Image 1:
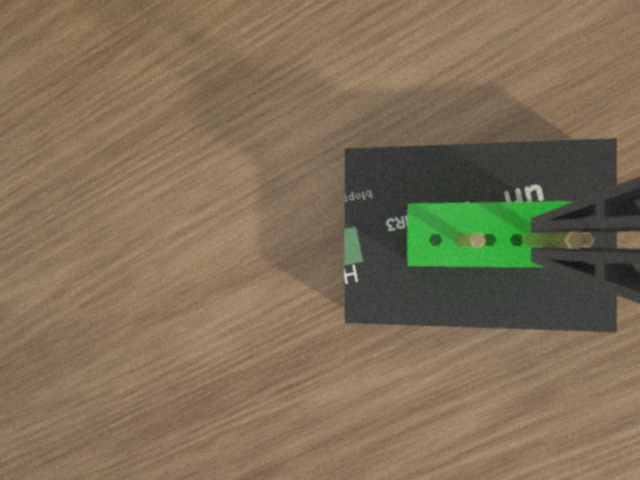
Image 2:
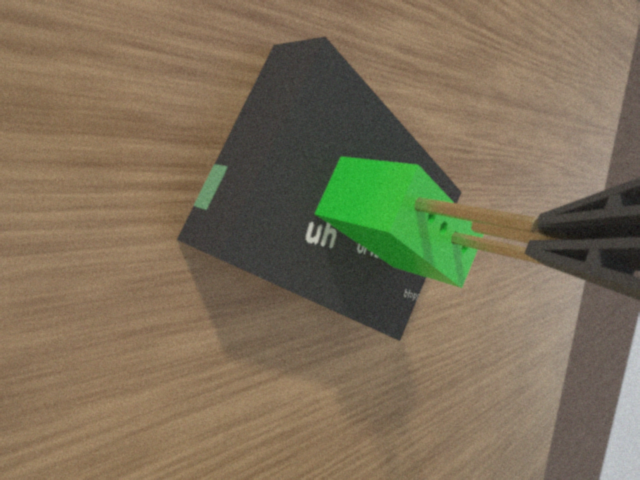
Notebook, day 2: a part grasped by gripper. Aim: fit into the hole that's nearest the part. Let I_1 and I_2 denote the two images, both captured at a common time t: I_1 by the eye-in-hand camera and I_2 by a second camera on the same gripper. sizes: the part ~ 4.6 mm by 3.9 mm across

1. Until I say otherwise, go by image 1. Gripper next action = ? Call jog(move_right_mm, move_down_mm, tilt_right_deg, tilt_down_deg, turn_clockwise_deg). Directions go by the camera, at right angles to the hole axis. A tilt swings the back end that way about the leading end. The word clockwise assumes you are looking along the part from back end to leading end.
jog(-0.1, 0.1, 0, 0, 0)
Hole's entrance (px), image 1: (517, 240)
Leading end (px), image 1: (528, 239)
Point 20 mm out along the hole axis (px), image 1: (531, 240)
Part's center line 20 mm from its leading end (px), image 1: (546, 239)
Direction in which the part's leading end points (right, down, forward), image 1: [0.19, 0.00, 0.98]
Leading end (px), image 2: (474, 225)
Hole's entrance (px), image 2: (431, 216)
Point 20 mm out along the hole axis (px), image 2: (486, 227)
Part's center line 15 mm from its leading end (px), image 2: (521, 234)
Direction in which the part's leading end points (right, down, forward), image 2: [-0.68, -0.20, 0.70]
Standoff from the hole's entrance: 16 mm
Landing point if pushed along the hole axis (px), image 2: (431, 216)
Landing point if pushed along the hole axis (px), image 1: (517, 239)
